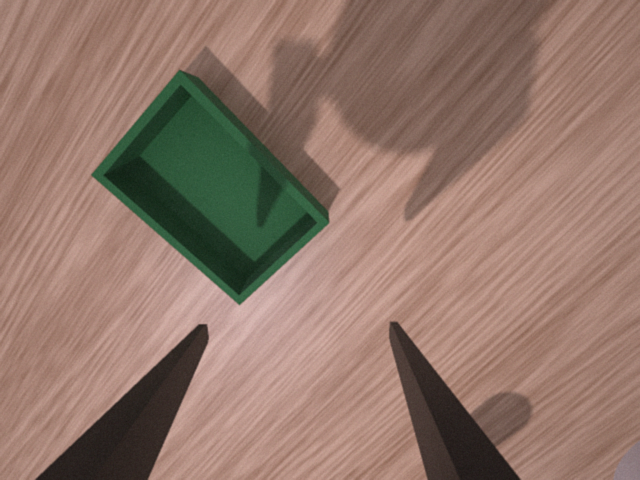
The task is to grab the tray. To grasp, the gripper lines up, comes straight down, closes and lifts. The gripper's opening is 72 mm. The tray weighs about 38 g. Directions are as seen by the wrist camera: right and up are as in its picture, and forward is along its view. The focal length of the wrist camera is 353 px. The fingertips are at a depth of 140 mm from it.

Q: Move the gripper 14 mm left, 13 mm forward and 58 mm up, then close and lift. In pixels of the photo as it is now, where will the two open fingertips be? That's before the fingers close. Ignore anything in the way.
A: (184, 189) and (350, 187)

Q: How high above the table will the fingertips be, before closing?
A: 32 mm

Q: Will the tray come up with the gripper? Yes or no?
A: No
